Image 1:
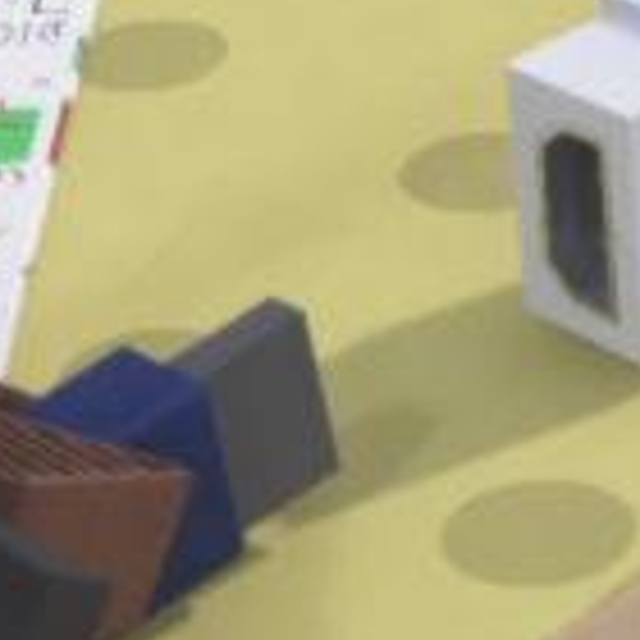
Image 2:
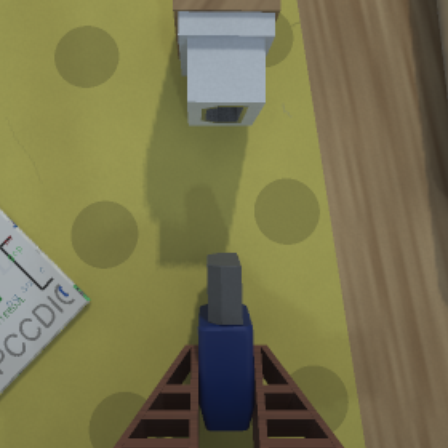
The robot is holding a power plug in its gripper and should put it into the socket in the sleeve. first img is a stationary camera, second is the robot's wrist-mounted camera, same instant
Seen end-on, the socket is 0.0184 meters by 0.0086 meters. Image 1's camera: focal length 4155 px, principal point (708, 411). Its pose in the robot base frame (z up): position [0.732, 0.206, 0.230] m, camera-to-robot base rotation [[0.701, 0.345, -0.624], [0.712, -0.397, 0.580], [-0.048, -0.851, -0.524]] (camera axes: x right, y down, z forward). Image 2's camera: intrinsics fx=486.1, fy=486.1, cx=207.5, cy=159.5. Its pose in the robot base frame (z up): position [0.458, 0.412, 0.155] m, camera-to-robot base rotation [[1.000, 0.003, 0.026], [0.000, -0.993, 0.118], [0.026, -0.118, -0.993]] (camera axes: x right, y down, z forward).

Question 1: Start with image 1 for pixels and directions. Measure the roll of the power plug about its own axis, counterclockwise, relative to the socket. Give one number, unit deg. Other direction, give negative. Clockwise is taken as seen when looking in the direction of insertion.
2

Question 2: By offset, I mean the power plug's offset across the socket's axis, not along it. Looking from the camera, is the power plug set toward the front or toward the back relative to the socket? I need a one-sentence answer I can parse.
It is set toward the back.

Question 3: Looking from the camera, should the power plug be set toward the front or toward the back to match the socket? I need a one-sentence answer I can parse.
It should be set toward the front.

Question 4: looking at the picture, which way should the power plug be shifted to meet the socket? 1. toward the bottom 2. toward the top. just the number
2

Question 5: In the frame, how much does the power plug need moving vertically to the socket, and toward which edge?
1.5 mm, toward the top edge

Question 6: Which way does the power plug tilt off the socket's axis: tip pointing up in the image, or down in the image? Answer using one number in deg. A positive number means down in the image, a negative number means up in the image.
-5

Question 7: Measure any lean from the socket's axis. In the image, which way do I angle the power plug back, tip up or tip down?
Tip down
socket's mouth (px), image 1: (575, 216)
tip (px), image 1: (296, 376)
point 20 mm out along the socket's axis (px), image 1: (420, 294)
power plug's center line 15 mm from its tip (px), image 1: (173, 456)
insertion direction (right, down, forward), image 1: [0.71, -0.40, 0.58]
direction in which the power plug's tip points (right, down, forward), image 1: [0.69, -0.49, 0.54]
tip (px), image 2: (223, 258)
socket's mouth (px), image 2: (222, 115)
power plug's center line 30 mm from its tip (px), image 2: (225, 382)
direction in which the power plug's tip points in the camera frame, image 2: [-0.02, -1.00, 0.02]
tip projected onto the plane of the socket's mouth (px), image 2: (222, 116)
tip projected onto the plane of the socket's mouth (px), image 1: (576, 233)
